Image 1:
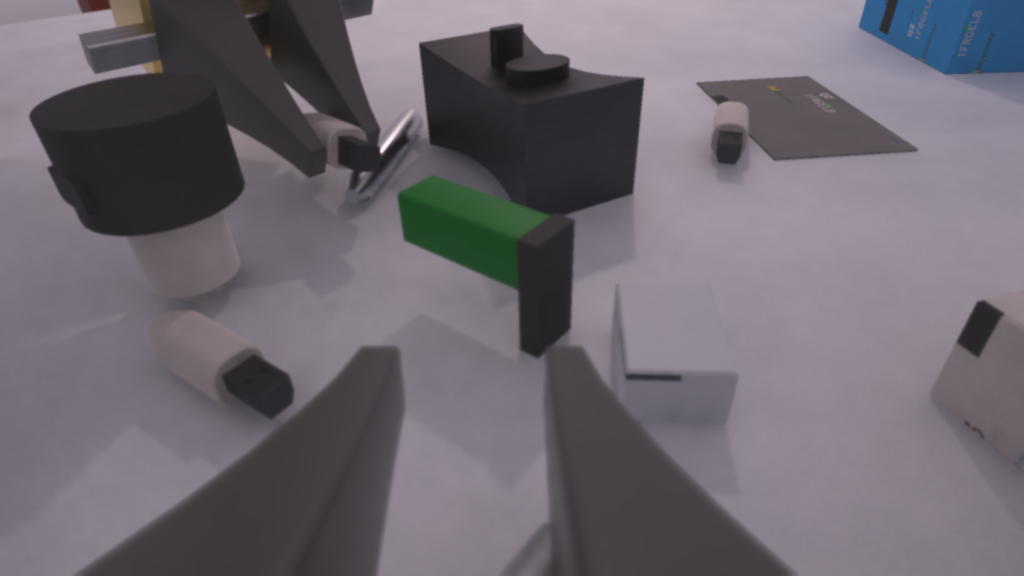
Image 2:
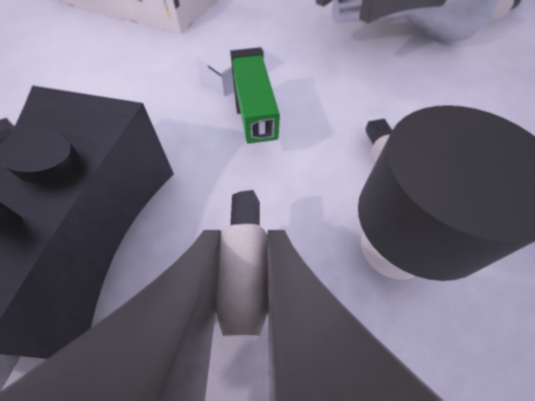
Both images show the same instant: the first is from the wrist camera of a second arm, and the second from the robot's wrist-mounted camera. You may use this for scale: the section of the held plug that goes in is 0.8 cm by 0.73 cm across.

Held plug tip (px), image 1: x=369, y=158
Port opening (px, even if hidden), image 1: x=419, y=208
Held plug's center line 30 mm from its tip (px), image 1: x=320, y=135
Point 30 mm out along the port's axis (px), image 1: x=341, y=177
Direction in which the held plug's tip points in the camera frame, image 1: [0.67, 0.37, -0.65]
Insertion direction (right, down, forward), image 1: [0.79, 0.34, -0.51]
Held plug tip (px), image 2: x=245, y=196
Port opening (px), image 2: x=262, y=129
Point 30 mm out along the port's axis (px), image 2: x=278, y=194
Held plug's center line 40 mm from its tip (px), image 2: x=241, y=335
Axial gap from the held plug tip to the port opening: 29.9 mm
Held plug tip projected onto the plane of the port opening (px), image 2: x=234, y=129
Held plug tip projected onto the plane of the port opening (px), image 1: x=447, y=186
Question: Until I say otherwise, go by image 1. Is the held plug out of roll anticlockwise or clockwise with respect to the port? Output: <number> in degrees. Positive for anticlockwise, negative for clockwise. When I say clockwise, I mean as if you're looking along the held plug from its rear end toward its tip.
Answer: 14
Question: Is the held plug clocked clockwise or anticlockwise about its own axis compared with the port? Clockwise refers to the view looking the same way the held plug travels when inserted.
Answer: Anticlockwise
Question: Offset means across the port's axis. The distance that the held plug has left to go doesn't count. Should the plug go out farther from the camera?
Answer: No
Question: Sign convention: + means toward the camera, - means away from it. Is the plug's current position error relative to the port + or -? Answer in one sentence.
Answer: The error is -.
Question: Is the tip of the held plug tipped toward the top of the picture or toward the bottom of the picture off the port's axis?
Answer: Down
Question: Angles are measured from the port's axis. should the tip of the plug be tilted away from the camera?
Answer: yes
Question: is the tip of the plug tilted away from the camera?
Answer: no
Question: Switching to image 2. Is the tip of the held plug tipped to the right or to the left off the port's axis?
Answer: Right
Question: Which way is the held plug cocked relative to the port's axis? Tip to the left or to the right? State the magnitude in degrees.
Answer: Right, 10°
